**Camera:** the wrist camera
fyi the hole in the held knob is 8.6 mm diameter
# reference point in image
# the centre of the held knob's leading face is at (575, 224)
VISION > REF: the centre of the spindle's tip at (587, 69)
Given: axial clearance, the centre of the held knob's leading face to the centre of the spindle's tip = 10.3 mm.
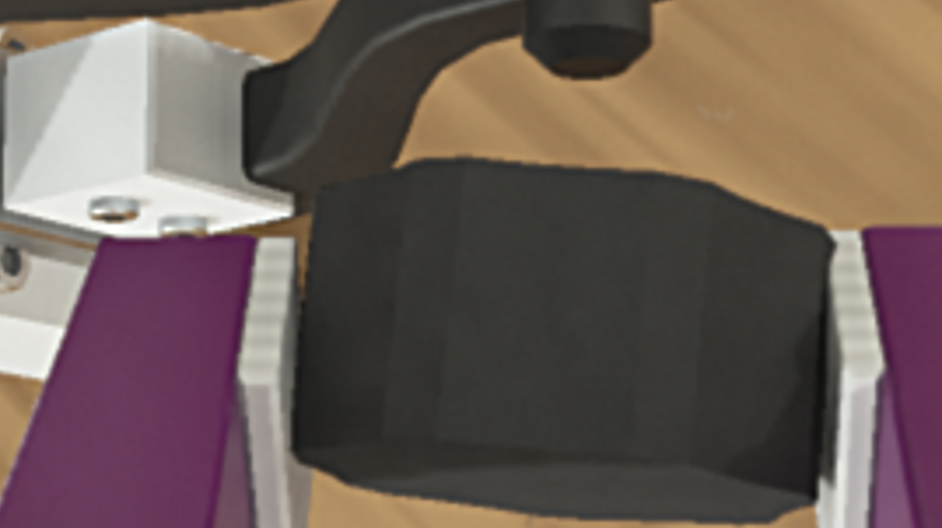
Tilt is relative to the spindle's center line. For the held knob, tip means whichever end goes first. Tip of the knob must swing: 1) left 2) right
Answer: 1
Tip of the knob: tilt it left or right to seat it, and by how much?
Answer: Left by 6°
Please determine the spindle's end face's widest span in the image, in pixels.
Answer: 80 px
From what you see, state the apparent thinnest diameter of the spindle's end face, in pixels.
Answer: 23 px
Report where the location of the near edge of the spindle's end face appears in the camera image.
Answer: (587, 57)
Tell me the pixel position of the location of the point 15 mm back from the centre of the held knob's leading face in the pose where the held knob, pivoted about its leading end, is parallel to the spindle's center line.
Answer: (579, 465)
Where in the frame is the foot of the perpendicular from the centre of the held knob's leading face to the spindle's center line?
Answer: (590, 228)
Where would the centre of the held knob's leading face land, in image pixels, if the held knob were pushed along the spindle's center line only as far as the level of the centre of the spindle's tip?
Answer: (573, 64)
